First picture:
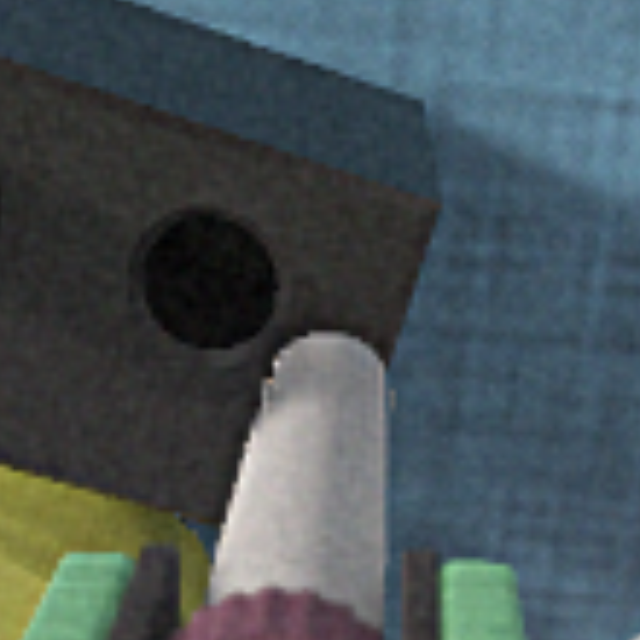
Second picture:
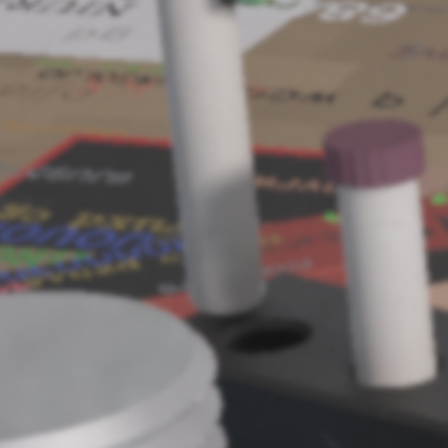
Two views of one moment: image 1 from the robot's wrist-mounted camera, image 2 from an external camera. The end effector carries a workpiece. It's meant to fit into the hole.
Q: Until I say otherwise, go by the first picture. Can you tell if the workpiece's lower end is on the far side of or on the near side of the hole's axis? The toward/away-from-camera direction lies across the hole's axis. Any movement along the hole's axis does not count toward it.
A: far side
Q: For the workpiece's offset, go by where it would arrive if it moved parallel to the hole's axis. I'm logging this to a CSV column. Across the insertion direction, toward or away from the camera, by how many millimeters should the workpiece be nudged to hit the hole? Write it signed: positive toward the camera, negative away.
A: 6.4
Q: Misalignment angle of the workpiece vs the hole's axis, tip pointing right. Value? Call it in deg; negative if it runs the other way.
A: 2
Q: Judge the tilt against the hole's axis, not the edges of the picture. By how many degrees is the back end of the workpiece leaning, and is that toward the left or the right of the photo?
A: 2°, toward the left.
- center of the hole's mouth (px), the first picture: (208, 288)
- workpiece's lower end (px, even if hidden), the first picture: (329, 392)
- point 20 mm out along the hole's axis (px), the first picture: (184, 360)
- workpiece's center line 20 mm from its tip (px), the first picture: (316, 471)
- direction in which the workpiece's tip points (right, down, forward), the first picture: [-0.02, -0.46, 0.89]
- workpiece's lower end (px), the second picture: (227, 300)
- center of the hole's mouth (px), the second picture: (265, 335)
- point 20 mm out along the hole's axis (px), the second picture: (250, 204)
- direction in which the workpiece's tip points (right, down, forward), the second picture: [0.05, 0.88, 0.48]
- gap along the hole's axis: 1.4 mm
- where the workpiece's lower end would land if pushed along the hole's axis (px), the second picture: (228, 308)
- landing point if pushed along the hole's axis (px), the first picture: (329, 387)
